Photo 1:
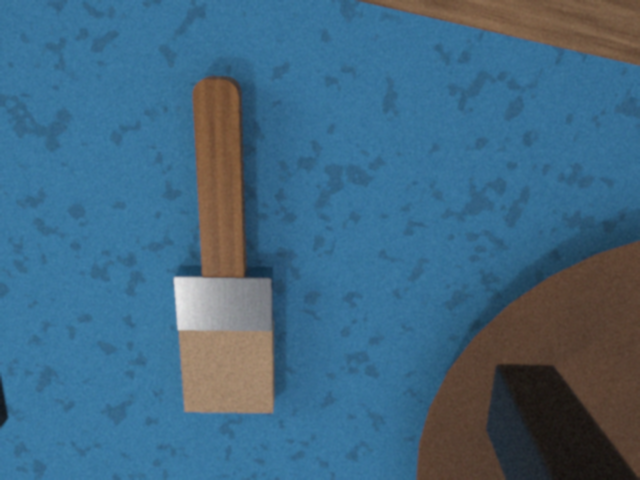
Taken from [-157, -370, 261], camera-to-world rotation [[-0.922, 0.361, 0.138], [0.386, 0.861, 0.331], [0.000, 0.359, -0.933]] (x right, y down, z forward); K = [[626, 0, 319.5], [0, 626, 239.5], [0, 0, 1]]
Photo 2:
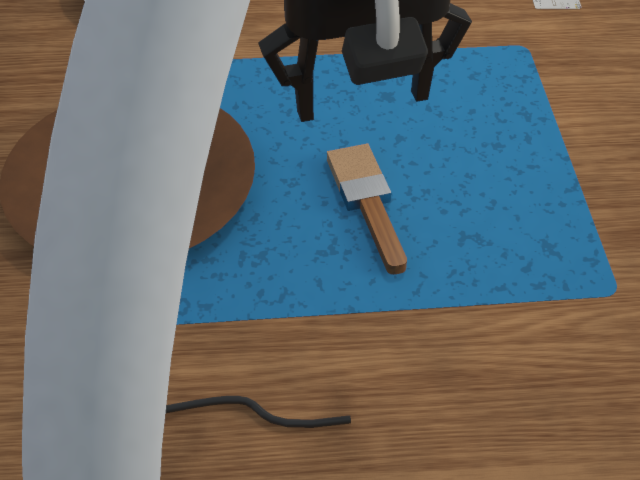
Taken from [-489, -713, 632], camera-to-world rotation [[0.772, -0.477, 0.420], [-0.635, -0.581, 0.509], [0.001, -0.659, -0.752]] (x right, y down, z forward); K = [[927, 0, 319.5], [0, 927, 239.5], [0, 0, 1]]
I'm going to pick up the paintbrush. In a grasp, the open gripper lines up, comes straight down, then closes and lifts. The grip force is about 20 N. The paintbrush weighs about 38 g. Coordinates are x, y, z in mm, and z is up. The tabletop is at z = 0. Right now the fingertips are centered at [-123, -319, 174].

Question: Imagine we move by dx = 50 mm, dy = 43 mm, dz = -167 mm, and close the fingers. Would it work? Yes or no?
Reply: Yes
